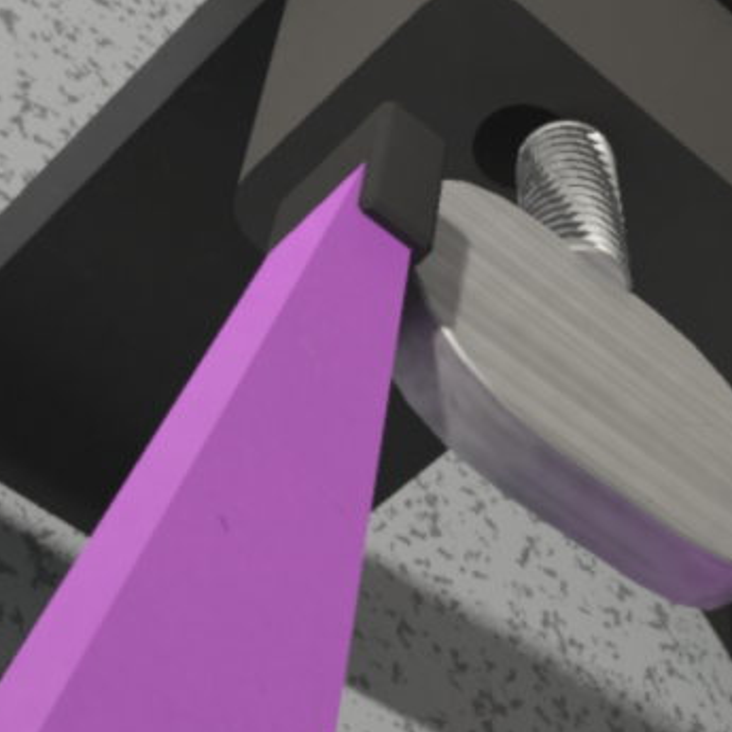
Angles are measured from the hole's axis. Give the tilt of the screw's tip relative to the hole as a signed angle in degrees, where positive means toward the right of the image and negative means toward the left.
-3°

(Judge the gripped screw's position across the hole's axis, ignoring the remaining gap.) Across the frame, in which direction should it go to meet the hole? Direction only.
left

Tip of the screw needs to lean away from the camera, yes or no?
No

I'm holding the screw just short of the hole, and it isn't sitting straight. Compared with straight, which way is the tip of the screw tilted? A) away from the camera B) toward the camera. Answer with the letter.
A

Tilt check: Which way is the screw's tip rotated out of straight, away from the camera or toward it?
The tip is rotated 3° away from the camera.
